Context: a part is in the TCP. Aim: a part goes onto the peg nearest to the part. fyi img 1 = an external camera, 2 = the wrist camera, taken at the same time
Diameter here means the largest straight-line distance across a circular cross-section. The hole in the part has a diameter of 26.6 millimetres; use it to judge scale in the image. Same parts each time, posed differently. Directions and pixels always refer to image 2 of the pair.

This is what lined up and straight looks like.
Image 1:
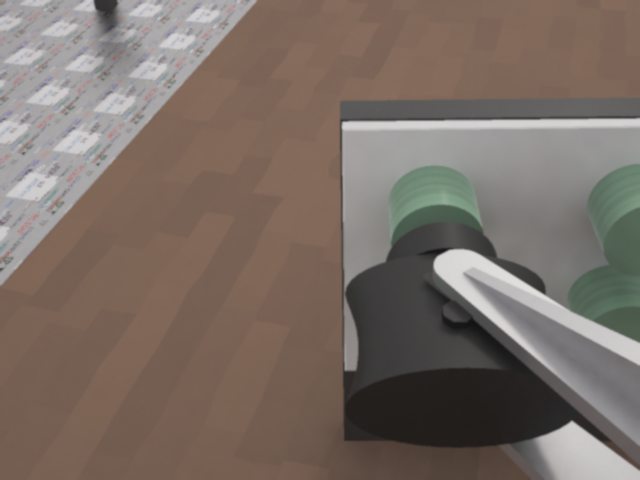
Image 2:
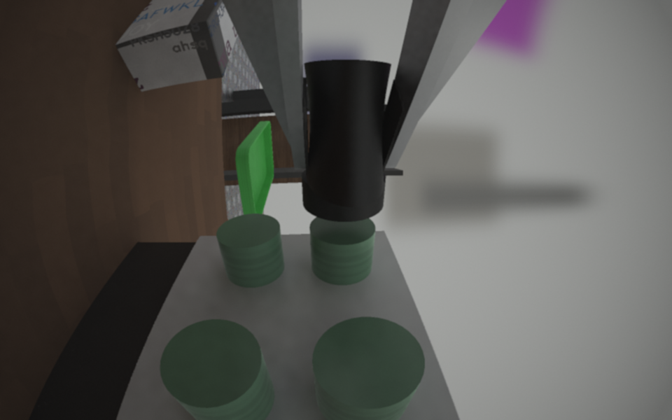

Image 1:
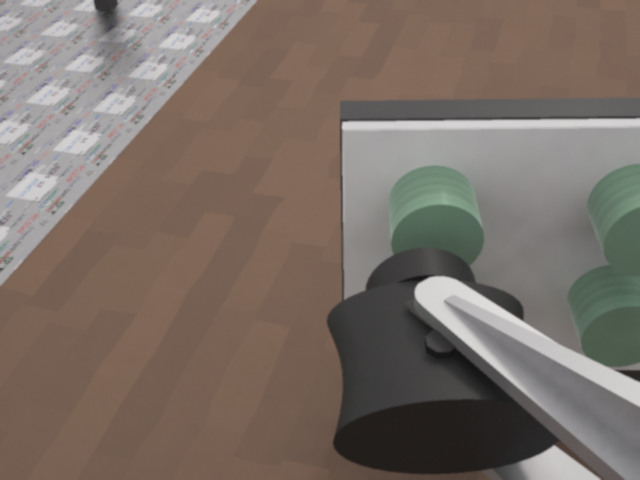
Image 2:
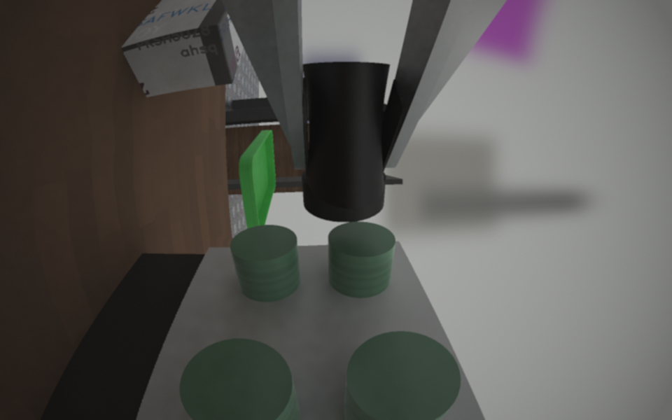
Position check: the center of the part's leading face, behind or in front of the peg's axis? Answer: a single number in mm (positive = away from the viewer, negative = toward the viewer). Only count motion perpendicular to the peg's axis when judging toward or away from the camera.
4.1

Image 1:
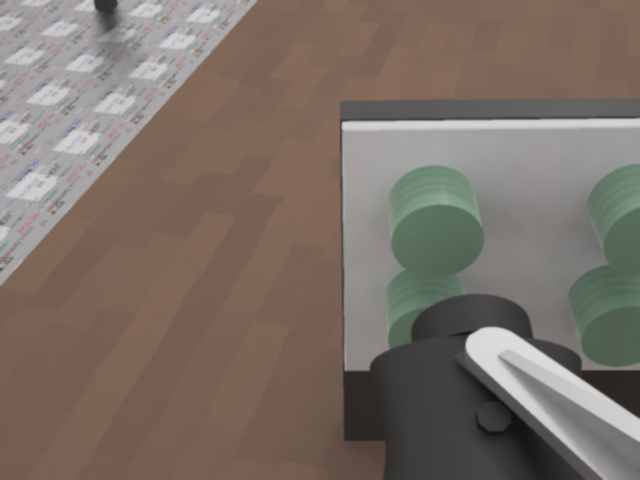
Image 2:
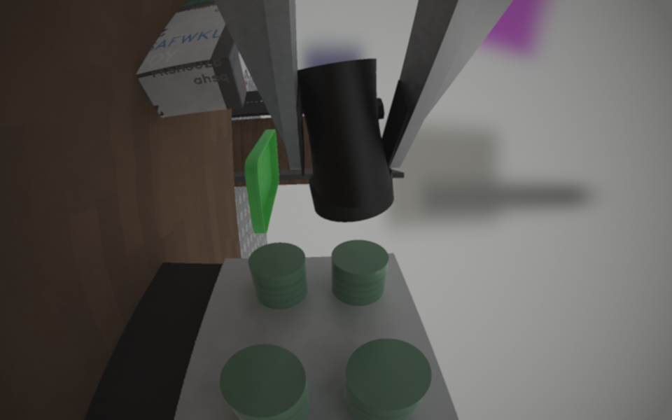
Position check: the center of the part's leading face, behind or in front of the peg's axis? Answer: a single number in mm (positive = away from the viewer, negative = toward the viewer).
-6.3
